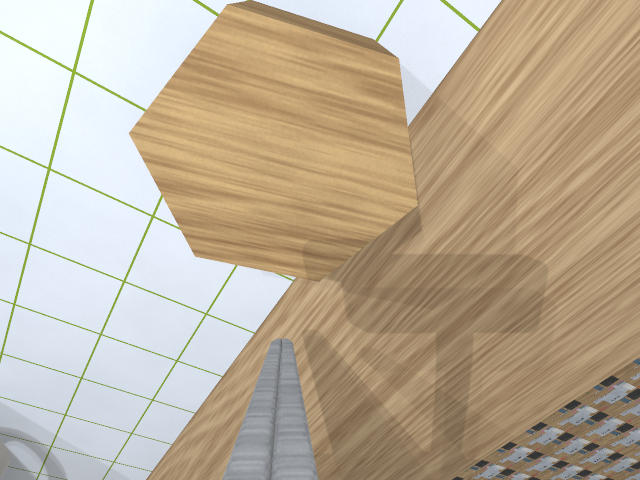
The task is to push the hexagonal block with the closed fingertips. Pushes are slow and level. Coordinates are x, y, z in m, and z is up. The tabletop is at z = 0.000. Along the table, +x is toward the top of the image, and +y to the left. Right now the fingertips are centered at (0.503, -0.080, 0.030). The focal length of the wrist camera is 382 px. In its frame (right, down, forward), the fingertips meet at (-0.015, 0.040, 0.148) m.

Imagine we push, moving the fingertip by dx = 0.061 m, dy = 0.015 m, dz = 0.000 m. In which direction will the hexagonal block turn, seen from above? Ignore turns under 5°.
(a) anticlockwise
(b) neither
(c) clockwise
c

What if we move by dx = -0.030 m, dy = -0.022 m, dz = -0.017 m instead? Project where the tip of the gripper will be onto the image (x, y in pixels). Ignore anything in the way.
(335, 357)

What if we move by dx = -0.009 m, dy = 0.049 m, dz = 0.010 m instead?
(150, 381)

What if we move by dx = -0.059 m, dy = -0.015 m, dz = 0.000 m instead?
(320, 428)

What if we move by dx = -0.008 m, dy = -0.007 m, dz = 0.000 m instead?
(301, 356)

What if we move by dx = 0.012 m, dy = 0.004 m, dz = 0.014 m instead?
(266, 350)

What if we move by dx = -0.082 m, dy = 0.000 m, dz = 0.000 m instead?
(291, 454)
